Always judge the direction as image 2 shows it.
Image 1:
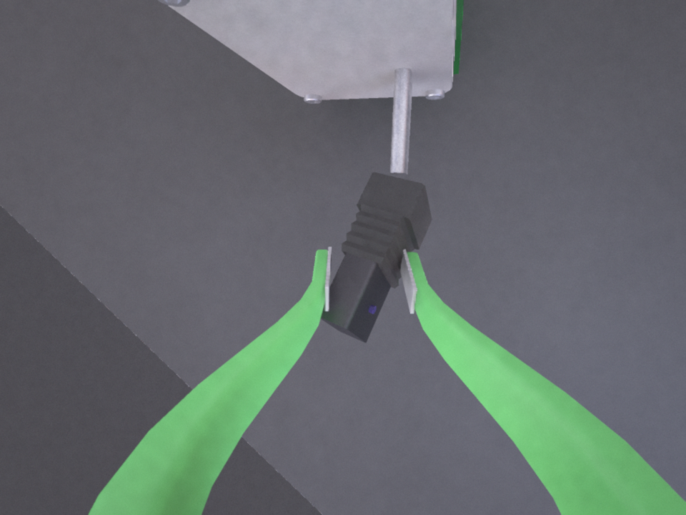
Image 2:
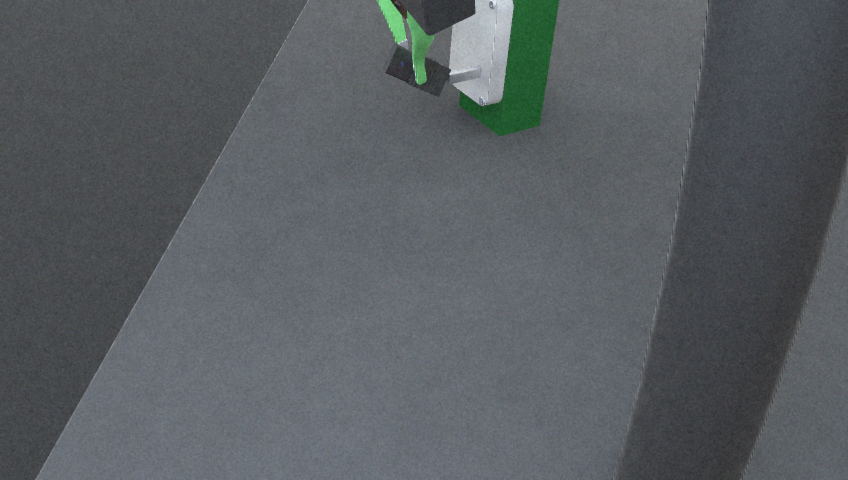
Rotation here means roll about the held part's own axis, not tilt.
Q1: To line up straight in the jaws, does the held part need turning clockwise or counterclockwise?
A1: clockwise
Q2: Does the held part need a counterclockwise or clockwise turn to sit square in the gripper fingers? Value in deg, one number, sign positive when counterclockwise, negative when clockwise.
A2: -19.9
